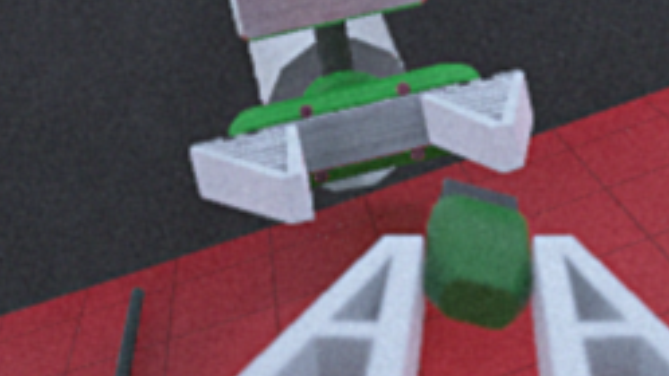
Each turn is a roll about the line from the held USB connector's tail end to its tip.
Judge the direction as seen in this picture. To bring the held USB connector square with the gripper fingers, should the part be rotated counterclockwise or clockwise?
Counterclockwise
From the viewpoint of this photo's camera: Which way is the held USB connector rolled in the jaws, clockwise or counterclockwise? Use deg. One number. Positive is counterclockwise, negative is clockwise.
-16
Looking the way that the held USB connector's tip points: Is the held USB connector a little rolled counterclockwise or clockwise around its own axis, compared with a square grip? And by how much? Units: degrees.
Clockwise, 16°
